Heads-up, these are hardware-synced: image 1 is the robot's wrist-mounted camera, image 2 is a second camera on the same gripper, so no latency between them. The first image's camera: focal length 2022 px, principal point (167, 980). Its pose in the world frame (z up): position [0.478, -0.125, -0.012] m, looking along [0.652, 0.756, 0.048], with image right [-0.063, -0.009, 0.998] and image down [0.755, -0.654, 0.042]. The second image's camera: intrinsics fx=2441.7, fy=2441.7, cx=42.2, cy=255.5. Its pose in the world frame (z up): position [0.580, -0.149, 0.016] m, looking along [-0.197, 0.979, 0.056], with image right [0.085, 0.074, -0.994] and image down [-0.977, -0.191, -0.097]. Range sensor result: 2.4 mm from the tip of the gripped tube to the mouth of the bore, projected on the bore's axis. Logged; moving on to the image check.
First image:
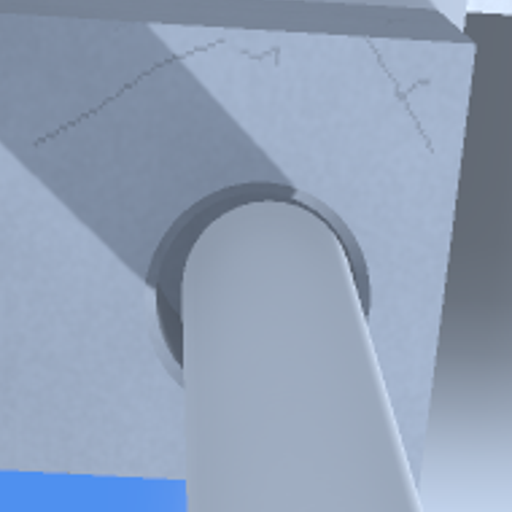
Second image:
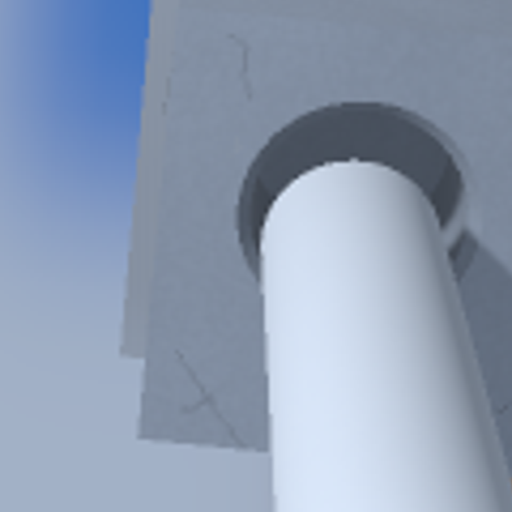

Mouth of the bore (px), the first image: (257, 301)
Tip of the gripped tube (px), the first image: (266, 289)
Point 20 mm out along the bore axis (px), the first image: (271, 364)
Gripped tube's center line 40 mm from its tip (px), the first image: (290, 444)
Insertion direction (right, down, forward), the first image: [-0.02, -0.53, 0.85]
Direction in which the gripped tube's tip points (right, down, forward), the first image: [0.00, -0.55, 0.84]
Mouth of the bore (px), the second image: (359, 218)
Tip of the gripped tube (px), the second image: (351, 247)
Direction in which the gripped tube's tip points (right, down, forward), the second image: [0.07, -0.32, 0.94]
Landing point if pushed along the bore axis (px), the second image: (350, 236)
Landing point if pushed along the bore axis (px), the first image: (264, 282)
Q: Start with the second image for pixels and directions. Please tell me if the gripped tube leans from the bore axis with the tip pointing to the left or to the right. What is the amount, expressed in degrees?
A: Left, 1°
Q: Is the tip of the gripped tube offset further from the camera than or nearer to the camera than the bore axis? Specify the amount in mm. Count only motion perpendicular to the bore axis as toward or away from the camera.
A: Further, 1.5 mm
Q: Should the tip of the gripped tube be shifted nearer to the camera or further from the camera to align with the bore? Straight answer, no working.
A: Nearer
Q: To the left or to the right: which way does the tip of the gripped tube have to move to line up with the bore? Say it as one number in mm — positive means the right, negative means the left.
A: 0.8
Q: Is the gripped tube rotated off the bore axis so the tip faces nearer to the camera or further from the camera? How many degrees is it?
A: Further, 1°
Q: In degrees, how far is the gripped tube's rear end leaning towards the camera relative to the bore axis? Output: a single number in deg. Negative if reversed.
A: 1
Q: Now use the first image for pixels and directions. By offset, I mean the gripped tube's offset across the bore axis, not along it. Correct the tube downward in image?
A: Yes
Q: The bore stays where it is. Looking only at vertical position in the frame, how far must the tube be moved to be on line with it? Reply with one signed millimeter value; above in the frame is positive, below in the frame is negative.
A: -1.6 mm
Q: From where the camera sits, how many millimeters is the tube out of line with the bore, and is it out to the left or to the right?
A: 0.6 mm, to the right
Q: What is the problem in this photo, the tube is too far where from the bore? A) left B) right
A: B
